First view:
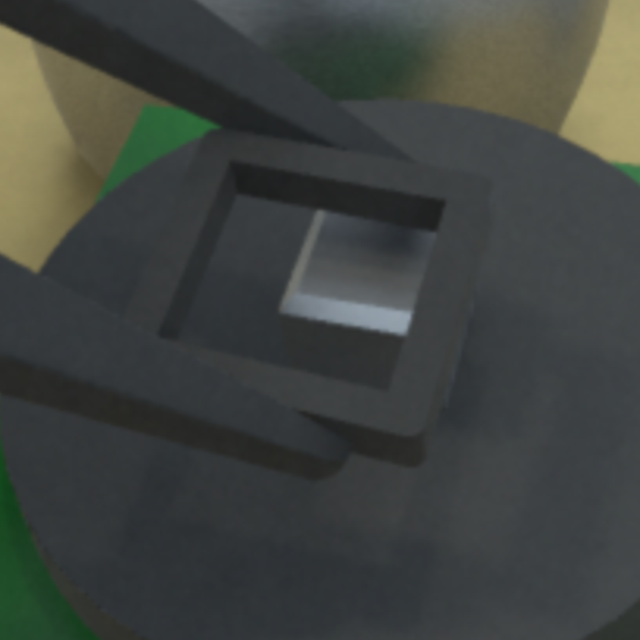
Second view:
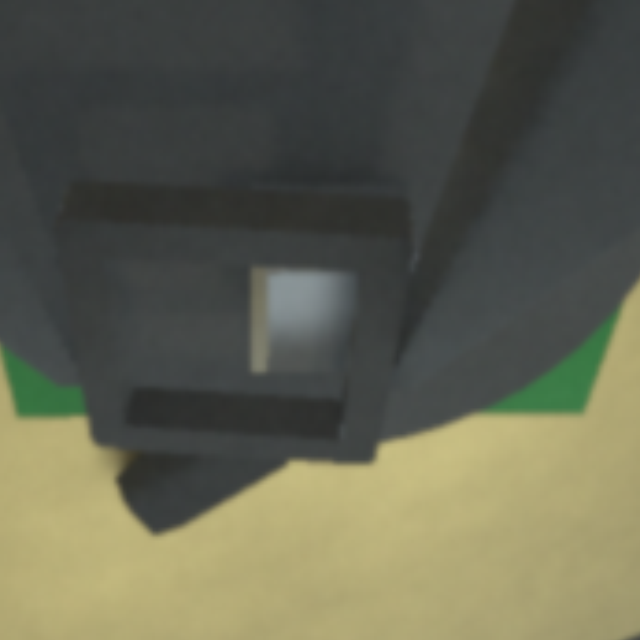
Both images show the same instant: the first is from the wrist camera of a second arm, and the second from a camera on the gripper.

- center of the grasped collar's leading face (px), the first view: (308, 301)
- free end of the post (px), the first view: (375, 255)
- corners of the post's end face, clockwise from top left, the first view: (330, 200), (453, 218), (424, 314), (295, 293)
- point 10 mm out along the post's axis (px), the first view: (367, 202)
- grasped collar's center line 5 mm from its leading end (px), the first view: (305, 278)
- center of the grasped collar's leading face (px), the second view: (237, 315)
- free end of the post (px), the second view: (331, 325)
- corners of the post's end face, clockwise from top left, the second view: (268, 274), (403, 273), (389, 371), (267, 372)
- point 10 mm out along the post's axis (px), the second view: (337, 379)
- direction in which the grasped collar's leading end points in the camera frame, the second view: [0.09, -0.77, 0.63]
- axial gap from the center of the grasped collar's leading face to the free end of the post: 0.38 cm
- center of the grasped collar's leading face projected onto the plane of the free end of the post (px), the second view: (237, 296)
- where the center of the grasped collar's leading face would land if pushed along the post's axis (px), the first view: (312, 320)

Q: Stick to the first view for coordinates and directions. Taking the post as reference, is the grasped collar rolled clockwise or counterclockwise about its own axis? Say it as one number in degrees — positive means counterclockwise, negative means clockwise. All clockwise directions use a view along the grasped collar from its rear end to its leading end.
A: -1

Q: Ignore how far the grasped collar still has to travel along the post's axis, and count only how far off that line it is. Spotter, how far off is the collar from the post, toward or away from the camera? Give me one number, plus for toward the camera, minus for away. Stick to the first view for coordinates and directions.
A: +9.5 mm

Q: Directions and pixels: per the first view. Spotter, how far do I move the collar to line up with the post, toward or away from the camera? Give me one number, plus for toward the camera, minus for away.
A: -9.5 mm

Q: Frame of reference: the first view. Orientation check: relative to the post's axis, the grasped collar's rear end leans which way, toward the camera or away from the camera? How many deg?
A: toward, 5°

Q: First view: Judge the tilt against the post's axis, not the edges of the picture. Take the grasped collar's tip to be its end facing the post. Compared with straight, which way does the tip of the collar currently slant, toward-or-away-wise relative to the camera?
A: Away from the camera
